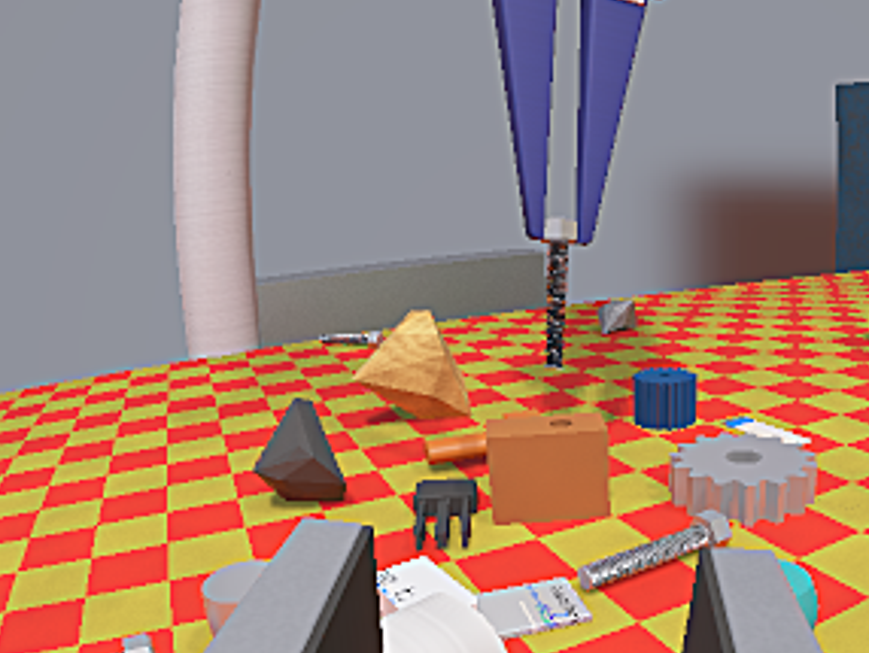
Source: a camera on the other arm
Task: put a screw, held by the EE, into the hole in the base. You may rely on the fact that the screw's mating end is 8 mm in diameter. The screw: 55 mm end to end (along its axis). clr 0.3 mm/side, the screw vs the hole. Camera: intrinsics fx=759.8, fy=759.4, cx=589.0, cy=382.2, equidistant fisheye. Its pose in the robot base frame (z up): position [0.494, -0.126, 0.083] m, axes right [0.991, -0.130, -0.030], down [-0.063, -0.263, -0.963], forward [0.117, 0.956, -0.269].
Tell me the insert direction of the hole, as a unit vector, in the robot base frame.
[0.00, 0.00, -1.00]
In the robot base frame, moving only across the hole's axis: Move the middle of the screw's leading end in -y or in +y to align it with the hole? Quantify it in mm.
Hard to tell from this view: probably between 14 mm -y and 1 mm +y. I'd look again from closer, or from another side.
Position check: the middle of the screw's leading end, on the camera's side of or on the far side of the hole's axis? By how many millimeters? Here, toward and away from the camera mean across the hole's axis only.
Unclear from this view: somewhere between 4 mm to the camera's side and 11 mm to the far side. I'd look again from closer, or from another side.
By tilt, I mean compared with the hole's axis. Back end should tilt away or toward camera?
toward
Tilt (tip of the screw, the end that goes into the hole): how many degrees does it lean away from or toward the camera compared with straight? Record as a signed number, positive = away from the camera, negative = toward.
-16°
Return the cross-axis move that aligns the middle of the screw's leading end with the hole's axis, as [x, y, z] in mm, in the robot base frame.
[1.3, -4.1, 0.0]
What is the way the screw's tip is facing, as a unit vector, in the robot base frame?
[-0.09, -0.27, -0.96]
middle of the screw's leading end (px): [554, 369]
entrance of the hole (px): [560, 423]
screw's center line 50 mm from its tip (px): [558, 233]
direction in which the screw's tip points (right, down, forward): [-0.03, 1.00, -0.01]
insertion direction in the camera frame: [0.03, 0.96, 0.27]
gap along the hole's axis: 19 mm
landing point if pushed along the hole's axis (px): [556, 420]
